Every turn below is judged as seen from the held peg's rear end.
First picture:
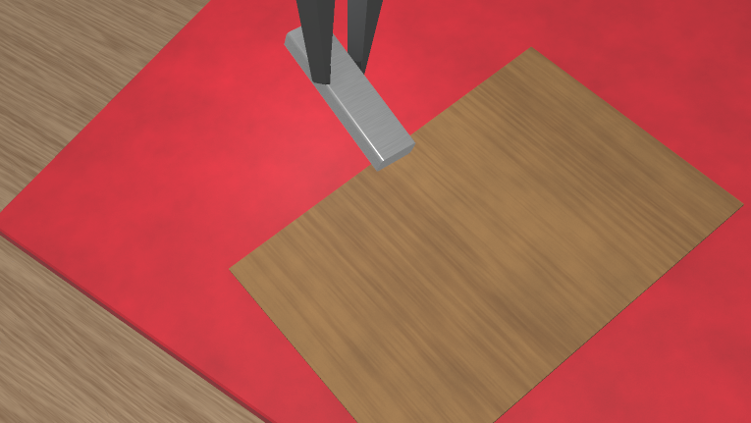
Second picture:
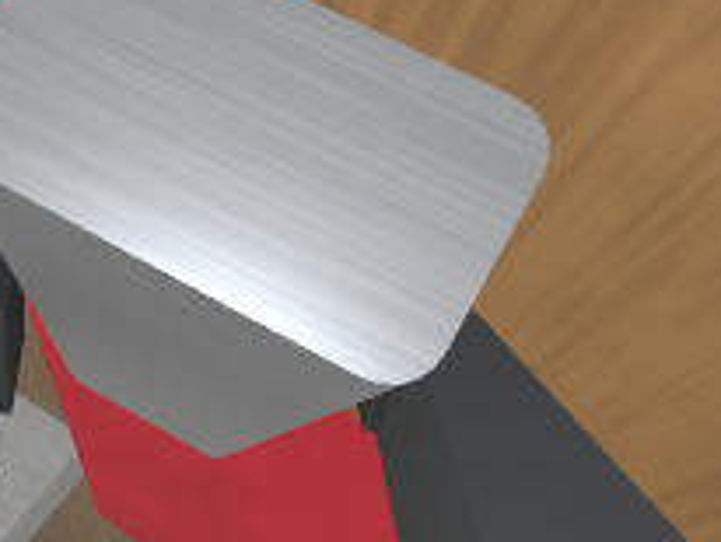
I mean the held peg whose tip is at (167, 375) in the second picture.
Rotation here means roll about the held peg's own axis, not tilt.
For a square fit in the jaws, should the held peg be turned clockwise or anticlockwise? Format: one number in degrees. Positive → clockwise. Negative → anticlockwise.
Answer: -27
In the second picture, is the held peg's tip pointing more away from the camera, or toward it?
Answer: away
